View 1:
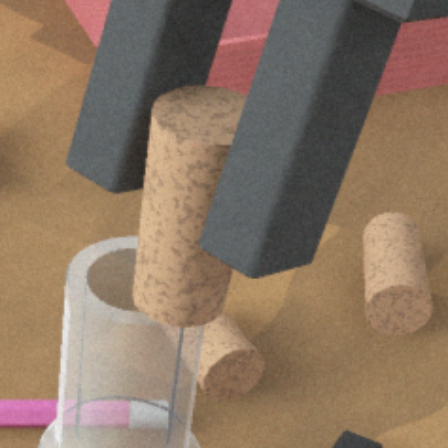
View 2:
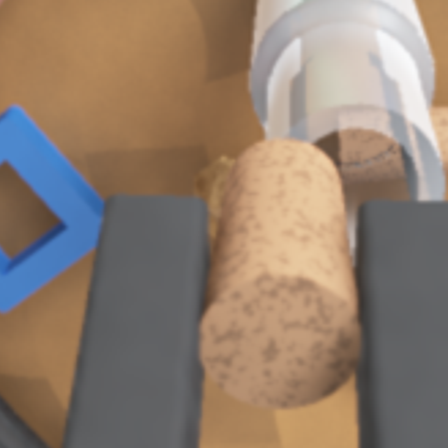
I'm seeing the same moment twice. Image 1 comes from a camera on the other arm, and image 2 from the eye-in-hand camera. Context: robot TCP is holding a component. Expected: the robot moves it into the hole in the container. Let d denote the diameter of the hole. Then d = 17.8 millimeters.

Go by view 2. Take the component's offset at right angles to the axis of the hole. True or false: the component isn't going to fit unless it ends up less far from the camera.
False

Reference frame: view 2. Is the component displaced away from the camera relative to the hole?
No

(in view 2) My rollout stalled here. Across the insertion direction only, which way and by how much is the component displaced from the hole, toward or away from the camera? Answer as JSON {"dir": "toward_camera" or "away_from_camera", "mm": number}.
{"dir": "toward_camera", "mm": 1.0}

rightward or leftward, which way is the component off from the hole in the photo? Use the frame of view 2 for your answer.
leftward

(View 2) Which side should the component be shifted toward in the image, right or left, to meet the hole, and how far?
Right, 9.6 mm

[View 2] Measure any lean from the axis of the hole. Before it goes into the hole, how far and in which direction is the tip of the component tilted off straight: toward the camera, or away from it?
3° toward the camera
